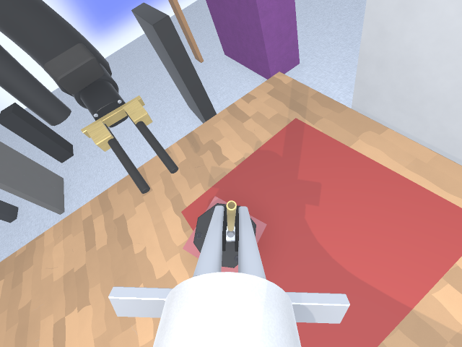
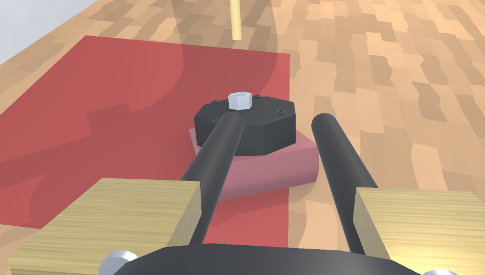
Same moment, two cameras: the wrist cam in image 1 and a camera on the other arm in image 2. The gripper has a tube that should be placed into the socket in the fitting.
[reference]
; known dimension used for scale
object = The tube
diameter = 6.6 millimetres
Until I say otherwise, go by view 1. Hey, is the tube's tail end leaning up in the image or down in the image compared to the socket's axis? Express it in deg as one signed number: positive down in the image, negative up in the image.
0
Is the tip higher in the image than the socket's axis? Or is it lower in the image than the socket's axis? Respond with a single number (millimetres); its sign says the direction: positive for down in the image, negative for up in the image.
+0.9
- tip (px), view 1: [230, 227]
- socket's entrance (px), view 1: [230, 233]
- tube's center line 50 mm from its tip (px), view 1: [231, 216]
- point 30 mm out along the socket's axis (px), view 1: [230, 228]
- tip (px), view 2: [237, 39]
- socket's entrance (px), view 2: [240, 94]
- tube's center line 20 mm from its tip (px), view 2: [235, 9]
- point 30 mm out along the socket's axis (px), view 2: [237, 53]
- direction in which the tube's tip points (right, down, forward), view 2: [0.06, 0.93, 0.35]
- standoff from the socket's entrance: 39.5 mm
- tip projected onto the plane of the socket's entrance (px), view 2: [240, 94]
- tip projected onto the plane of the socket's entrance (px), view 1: [230, 234]
